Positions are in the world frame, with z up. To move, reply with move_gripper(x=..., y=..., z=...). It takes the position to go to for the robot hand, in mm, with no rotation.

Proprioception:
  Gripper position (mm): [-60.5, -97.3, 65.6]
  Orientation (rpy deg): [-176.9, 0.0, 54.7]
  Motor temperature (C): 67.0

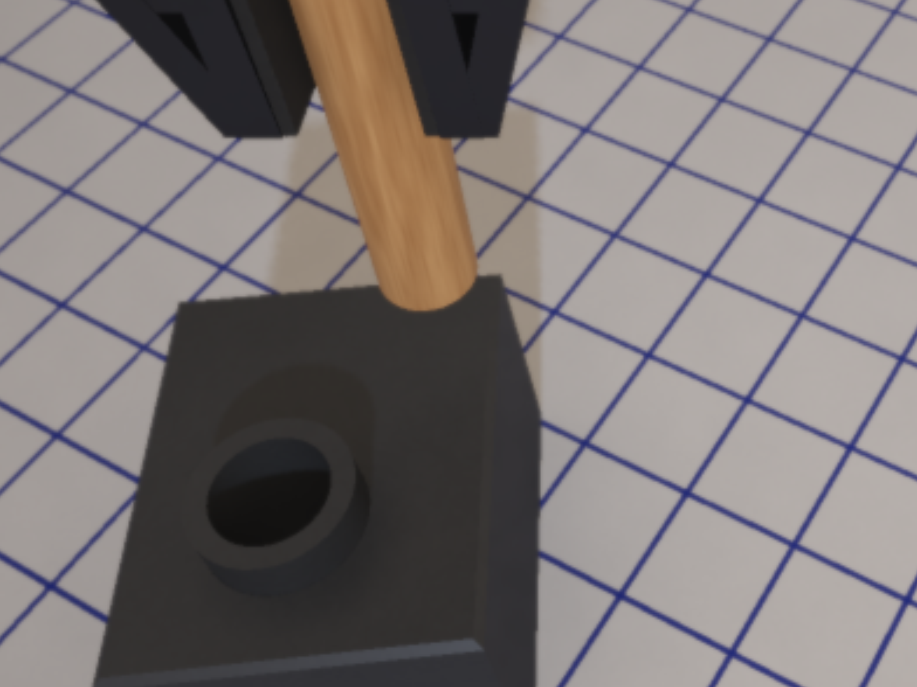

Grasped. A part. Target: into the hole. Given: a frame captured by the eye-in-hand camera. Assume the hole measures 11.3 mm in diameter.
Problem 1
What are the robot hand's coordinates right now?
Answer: [-60.5, -97.3, 65.6]
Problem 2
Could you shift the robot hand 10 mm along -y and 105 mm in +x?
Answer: move_gripper(x=44.5, y=-107.3, z=65.6)
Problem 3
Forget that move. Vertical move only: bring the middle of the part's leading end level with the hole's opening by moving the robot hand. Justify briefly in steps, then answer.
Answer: Now at [-60.5, -97.3, 65.6]
Move by [0.0, 0.0, -10.5]
x: -60.5 + 0.0 = -60.5
y: -97.3 + 0.0 = -97.3
z: 65.6 - 10.5 = 55.1
So: move_gripper(x=-60.5, y=-97.3, z=55.1)
